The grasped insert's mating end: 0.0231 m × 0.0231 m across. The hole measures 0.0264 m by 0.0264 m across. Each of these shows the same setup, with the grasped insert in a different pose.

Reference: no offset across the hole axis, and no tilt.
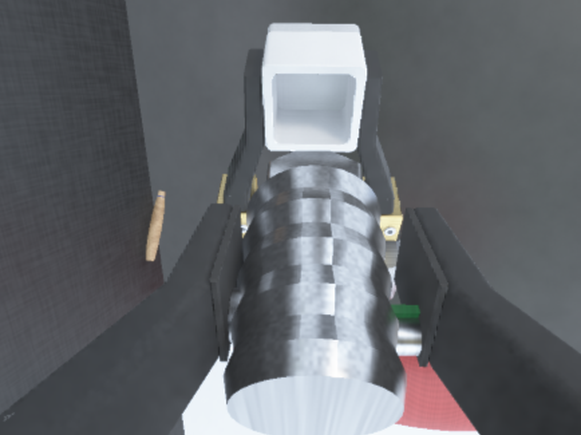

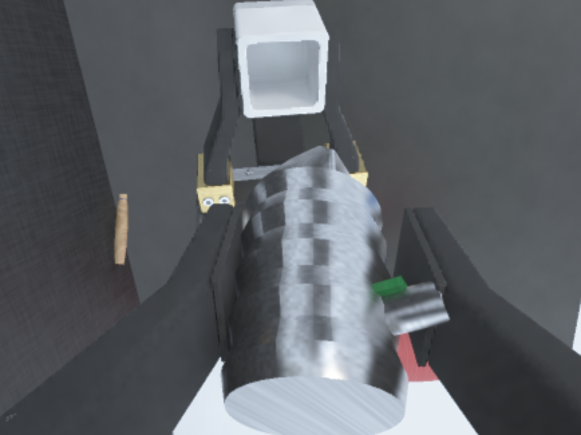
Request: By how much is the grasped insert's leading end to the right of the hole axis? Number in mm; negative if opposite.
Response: 2.4
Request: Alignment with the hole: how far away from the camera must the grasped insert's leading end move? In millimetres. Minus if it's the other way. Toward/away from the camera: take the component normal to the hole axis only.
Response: 0.7
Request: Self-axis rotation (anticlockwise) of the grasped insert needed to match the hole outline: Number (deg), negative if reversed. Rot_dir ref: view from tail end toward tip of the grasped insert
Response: -30.5

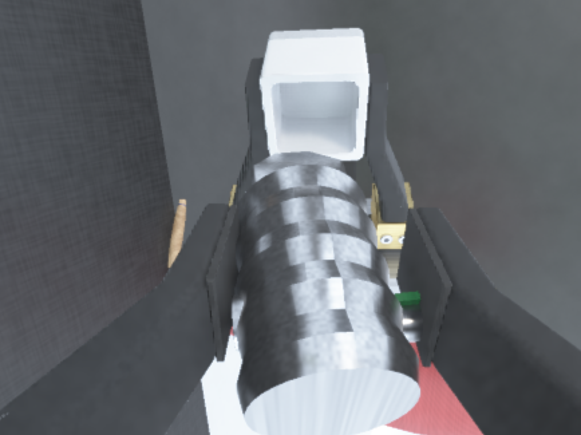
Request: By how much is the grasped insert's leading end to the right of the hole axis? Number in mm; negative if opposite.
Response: -6.0
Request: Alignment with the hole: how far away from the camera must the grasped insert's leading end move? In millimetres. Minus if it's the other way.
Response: -1.4
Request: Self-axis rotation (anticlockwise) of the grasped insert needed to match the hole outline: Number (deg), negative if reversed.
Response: 3.6
